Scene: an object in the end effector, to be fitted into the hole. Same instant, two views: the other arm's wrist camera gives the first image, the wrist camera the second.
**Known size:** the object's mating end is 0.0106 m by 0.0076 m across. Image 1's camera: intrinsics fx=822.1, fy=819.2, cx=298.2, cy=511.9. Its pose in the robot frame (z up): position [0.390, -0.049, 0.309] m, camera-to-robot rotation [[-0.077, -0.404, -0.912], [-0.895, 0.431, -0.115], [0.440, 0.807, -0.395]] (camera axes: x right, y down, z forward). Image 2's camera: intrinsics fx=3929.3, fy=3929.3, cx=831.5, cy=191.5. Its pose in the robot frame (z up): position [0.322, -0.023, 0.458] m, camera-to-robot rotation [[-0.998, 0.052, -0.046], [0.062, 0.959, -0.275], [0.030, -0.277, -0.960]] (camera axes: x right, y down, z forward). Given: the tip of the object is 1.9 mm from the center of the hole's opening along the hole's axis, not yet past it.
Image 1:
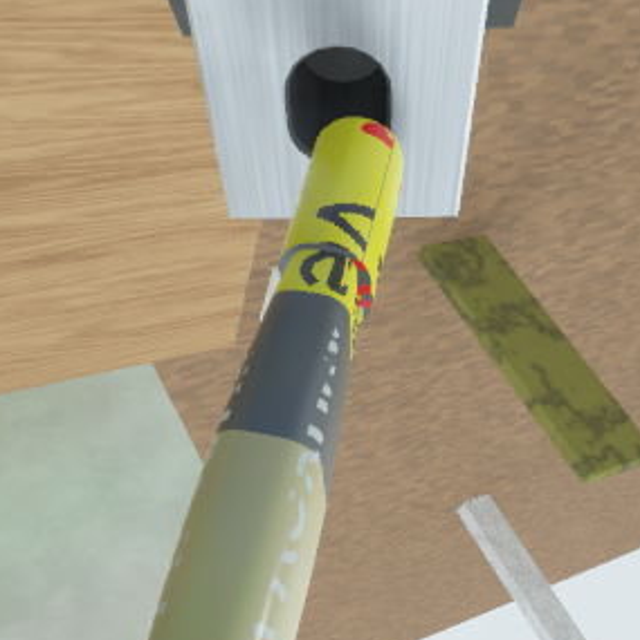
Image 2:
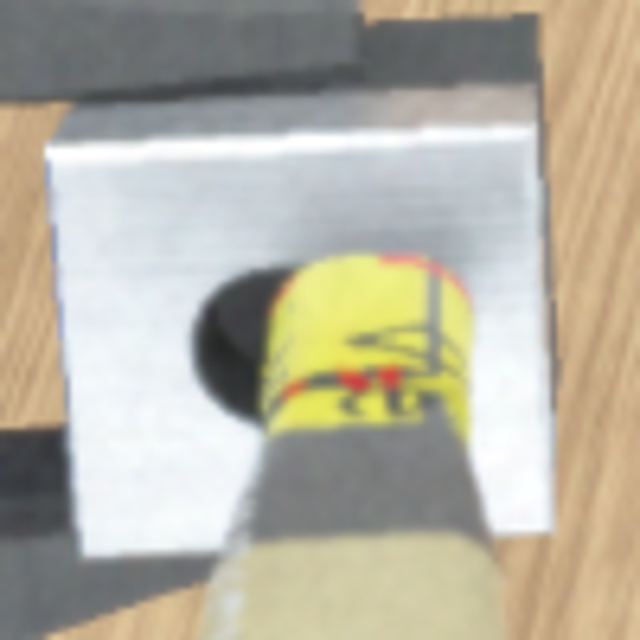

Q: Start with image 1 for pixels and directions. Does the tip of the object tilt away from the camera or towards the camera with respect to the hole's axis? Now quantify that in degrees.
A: 2 degrees towards
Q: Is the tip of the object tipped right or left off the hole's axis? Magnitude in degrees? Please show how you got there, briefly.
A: Tip at (360, 164)
30 mm back along its center line: (275, 466)
If it were straight, that would be at (347, 470)
The difference has a component of 73.3 px left
At about 13.58 px/mm, that's 73.3 / 13.58 = 5.4 mm
Its tail end leans asin(5.4 / 30) = 10° that way, so its tip points right
Answer: 10 degrees right
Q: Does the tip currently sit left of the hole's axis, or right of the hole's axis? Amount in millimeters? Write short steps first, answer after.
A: Tip at (360, 164), hole at (338, 110)
Gap along the axis ≈ 1.9 mm
Pushed straight in, it lands at (360, 149)
Its miss has a component of 24.4 px right
Scale that way ≈ 11.61 px/mm
Offset = 24.4 / 11.61 = 2.1 mm
Answer: 2.1 mm right
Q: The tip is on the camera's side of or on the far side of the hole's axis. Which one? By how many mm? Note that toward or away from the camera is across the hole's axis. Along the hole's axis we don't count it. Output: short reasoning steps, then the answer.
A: Image 1: tip at (360, 164), hole at (338, 110)
Image 2: tip at (373, 318), hole at (301, 347)
Let g be the gap along the axis, d the offset away from image 1's camera, and s the offset to the right in image 1
s ≈ 2.1 mm
In image 1 it looks 4.2 mm out along the axis: 0.65 g + 0.76 d - 0.02 s = 4.2
In image 2 it looks 3.2 mm across the axis (right is positive): 0.97 d - 0.26 s = 3.2
Solving: g = 2.0 mm, d = 3.9 mm
Answer: 3.9 mm to the far side
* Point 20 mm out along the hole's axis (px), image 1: (327, 303)
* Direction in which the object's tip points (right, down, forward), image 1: [0.24, -0.90, 0.36]
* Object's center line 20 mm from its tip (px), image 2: (363, 500)
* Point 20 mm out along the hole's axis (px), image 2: (270, 460)
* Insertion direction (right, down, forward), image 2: [-0.06, -0.23, 0.97]
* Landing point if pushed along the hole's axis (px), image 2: (375, 309)
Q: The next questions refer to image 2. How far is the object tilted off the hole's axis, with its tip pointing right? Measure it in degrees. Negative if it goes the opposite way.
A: -4
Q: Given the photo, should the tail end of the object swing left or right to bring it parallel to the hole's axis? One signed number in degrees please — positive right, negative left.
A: -4
